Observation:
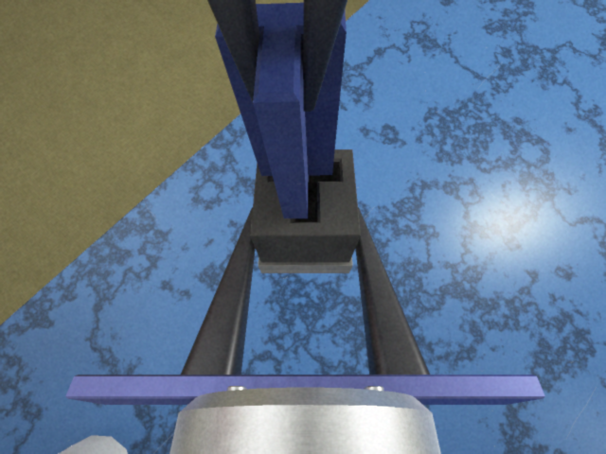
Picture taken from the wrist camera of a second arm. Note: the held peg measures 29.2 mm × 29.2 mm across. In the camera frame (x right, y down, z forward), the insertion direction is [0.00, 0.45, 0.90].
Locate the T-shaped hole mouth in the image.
(305, 188)
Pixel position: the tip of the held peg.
(296, 186)
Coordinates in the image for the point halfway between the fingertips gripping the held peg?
(285, 105)
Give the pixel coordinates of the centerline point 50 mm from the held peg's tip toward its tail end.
(284, 89)
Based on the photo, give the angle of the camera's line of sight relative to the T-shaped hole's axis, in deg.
33.4°
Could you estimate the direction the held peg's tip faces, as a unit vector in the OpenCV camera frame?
[0.03, 0.37, 0.93]
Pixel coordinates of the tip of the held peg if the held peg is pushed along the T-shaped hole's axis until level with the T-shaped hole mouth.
(296, 188)
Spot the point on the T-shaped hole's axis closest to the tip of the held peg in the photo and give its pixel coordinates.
(305, 186)
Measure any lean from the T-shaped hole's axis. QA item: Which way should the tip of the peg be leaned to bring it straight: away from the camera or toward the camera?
The tip should be leaned 4.8° toward the camera.
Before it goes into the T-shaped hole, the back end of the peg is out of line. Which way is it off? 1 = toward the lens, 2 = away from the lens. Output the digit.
1
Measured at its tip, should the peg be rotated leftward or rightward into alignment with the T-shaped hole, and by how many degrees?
Leftward, 2.1°
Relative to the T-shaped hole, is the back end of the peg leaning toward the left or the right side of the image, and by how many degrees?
Toward the left side, 2.1 degrees
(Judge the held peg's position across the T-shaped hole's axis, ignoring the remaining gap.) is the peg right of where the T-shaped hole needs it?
no
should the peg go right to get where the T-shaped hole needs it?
yes
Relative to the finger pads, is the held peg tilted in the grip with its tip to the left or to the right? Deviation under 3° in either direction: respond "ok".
ok
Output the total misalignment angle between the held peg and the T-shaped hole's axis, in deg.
5.2°
